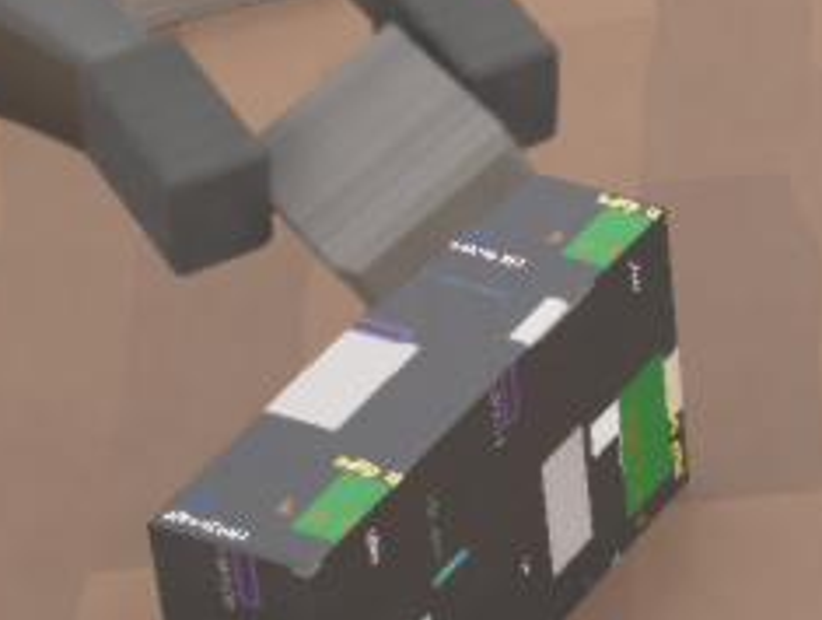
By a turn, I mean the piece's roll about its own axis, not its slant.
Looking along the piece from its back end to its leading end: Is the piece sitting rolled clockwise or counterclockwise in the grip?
Clockwise
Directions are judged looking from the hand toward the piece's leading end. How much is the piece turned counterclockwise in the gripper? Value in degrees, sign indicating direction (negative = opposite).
-25
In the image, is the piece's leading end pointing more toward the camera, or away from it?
Toward
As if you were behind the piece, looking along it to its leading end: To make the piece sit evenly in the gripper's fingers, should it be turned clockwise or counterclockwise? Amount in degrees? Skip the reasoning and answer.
Counterclockwise, 25°
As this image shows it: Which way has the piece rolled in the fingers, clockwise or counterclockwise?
Counterclockwise
